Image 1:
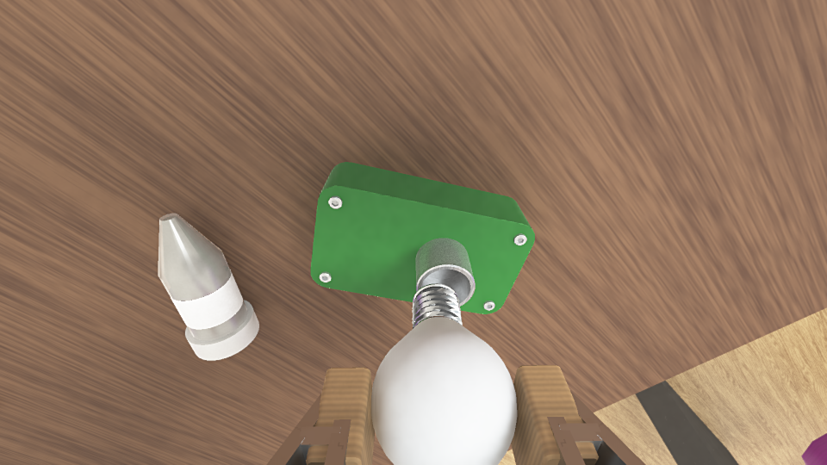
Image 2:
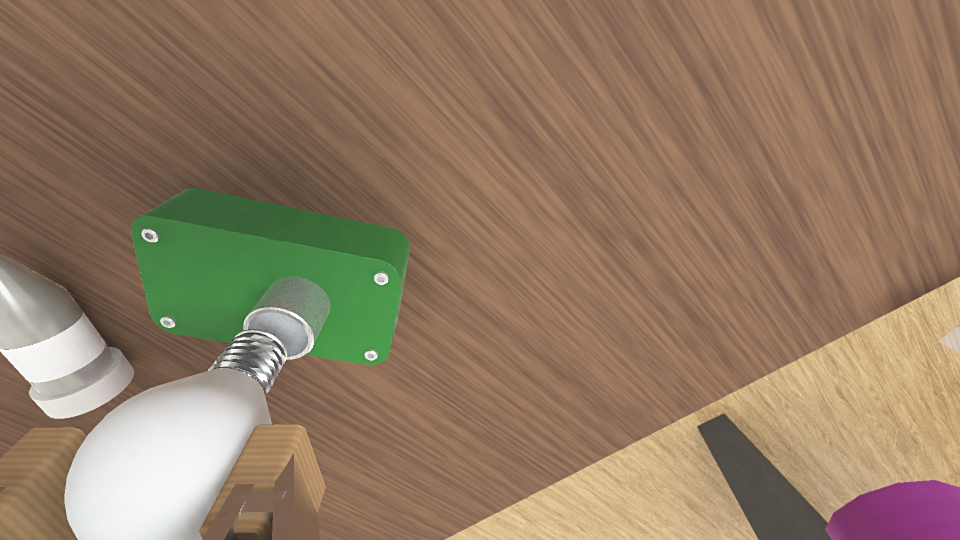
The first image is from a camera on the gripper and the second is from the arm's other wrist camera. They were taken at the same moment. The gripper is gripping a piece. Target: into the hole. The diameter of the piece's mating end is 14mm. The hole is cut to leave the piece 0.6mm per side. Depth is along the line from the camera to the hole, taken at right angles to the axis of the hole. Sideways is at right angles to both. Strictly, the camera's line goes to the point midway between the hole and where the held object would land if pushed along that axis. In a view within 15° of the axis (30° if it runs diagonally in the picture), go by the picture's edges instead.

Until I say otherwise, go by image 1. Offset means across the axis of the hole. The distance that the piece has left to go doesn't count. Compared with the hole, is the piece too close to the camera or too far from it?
Too far

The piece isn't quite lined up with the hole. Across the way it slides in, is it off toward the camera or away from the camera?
away

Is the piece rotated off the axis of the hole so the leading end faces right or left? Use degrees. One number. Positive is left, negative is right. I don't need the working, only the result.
-1
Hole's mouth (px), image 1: (445, 289)
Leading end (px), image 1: (435, 300)
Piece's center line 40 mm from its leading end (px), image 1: (445, 435)
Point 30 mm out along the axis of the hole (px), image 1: (457, 373)
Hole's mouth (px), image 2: (278, 335)
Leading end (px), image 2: (261, 348)
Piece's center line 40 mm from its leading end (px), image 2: (155, 505)
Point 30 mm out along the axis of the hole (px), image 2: (217, 434)
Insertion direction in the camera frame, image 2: [-0.01, -0.52, 0.85]
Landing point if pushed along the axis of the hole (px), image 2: (267, 339)
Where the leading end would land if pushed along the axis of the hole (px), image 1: (434, 292)
